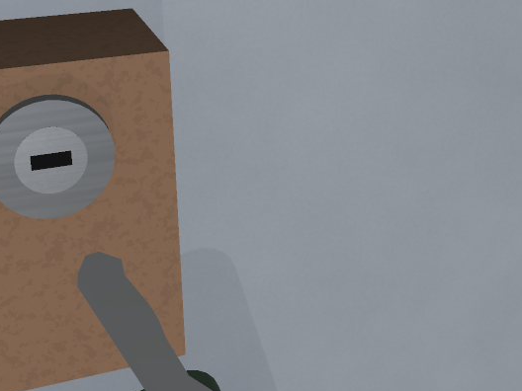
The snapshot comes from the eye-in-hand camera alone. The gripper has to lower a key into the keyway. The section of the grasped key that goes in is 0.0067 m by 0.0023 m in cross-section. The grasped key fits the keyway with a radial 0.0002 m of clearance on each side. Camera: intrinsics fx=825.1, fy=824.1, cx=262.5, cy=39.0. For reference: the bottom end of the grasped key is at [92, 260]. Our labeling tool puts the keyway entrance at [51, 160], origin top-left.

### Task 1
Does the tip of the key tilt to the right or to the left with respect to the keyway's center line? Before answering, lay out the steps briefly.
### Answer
Tip at [92, 260]
20 mm back along its center line: [158, 354]
If it were straight, that would be at [113, 342]
The difference has a component of 41.0 px to the right
At about 8.63 px/mm, that's 41.0 / 8.63 = 4.8 mm
Its tail end leans asin(4.8 / 20) = 14° that way, so its tip points to the left
Answer: Left
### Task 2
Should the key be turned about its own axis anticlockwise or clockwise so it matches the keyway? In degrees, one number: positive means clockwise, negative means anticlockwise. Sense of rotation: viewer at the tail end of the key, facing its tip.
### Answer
-2
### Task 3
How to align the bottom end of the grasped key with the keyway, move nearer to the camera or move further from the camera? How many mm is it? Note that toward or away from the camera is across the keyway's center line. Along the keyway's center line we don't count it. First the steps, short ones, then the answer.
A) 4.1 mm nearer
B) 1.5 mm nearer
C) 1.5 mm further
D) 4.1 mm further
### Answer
Tip at [92, 260], keyway at [51, 160]
Gap along the axis ≈ 35.6 mm
Pushed straight in, it lands at [66, 164]
Its miss has a component of 8.0 px further from the camera
Scale that way ≈ 5.19 px/mm
Offset = 8.0 / 5.19 = 1.5 mm
Answer: B
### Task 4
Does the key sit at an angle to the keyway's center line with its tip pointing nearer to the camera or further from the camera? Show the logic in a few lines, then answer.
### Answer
Tip at [92, 260]
20 mm back along its center line: [158, 354]
If it were straight, that would be at [113, 342]
The difference has a component of 30.5 px further from the camera
At about 7.16 px/mm, that's 30.5 / 7.16 = 4.3 mm
Its tail end leans asin(4.3 / 20) = 12° that way, so its tip points nearer to the camera
Answer: Nearer
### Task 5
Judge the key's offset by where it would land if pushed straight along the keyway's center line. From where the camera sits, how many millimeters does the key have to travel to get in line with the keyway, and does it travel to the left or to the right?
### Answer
2.4 mm, to the left
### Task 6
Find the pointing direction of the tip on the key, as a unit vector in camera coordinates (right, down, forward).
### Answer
[-0.56, -0.37, 0.74]
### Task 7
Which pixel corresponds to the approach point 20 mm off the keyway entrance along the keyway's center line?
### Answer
[62, 208]
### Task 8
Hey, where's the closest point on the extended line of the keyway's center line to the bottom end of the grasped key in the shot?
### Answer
[72, 255]
